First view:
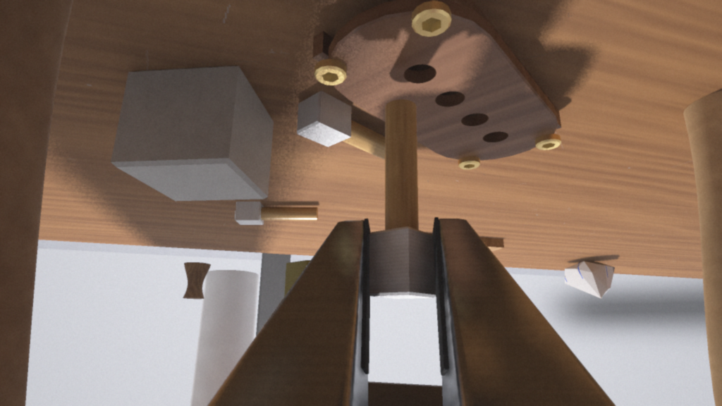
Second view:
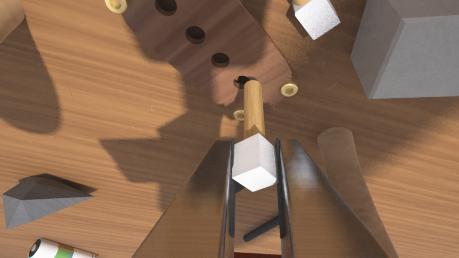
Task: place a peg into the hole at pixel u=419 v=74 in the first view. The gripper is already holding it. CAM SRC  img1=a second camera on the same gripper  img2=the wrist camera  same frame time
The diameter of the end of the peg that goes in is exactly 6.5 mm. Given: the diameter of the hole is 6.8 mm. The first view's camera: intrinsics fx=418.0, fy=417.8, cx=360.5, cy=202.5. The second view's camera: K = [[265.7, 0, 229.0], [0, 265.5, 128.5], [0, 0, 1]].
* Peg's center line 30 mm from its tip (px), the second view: (255, 153)
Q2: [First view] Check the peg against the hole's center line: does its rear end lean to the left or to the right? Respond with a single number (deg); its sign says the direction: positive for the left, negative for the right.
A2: +1
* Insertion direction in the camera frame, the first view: [0.01, -0.96, 0.29]
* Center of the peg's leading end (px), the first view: (400, 107)
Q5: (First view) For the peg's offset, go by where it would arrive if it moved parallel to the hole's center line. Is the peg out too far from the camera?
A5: Yes
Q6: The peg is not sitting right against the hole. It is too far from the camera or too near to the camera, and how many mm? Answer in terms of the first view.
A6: Too far from the camera, by 2.5 mm.
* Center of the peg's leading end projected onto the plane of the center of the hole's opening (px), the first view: (400, 82)
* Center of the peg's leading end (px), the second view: (252, 87)
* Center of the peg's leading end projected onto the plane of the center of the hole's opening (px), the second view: (252, 76)
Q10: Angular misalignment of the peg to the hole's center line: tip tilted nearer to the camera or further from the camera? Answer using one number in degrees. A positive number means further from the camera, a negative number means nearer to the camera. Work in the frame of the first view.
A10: -1
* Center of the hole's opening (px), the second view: (241, 82)
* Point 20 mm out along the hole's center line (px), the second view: (241, 120)
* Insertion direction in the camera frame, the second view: [0.04, -0.76, 0.65]
